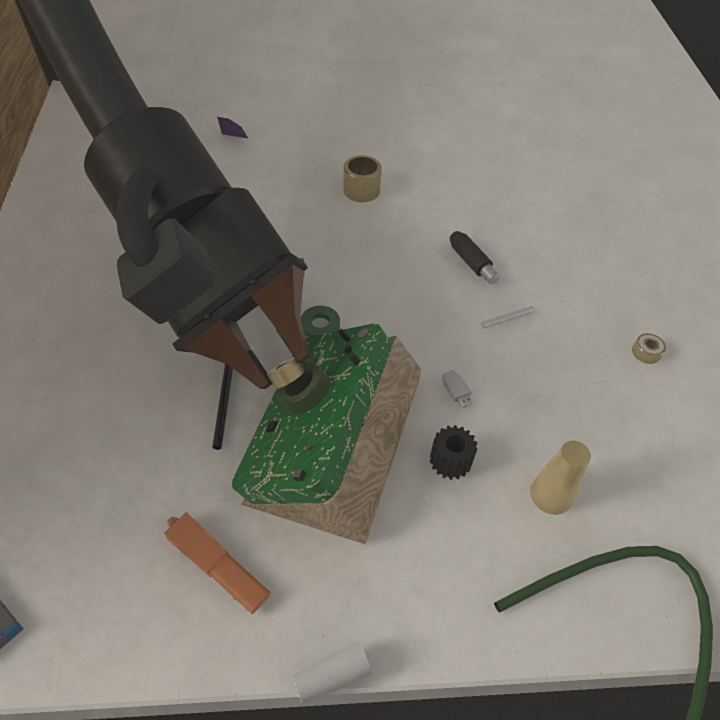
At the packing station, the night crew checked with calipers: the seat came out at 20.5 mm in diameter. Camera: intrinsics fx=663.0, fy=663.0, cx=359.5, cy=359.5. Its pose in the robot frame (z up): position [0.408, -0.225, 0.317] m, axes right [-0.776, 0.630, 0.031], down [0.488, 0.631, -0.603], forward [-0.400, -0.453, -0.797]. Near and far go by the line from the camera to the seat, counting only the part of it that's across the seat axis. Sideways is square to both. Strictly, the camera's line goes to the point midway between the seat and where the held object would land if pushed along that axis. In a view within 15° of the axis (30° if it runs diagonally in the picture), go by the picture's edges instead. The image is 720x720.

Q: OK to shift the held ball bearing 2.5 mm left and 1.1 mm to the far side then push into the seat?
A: No. That move goes the wrong way. Tilt the held ball bearing's tail end 11° left and 20° to the near side, pivoting on its leading end. Move the held ball bearing 2.5 mm right and 1.1 mm to the far side. Then push it straight in.
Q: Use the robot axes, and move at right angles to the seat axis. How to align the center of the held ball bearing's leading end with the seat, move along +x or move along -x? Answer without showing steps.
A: -x
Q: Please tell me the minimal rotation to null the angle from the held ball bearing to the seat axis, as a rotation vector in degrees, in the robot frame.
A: [-17, 9, 12]
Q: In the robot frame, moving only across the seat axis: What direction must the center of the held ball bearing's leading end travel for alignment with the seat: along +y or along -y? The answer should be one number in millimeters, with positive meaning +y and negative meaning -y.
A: -1.0
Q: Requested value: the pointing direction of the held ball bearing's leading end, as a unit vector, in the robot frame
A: [-0.06, 0.75, -0.66]
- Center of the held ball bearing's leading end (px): x=289, y=379
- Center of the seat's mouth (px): x=298, y=382
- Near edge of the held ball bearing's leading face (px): x=293, y=381
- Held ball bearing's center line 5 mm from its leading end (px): x=285, y=372
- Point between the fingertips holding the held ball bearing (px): x=285, y=373
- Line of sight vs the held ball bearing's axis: 79°
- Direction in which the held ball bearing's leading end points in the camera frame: [0.50, 0.84, 0.22]
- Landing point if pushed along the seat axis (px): x=296, y=386
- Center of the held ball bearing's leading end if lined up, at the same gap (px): x=292, y=375
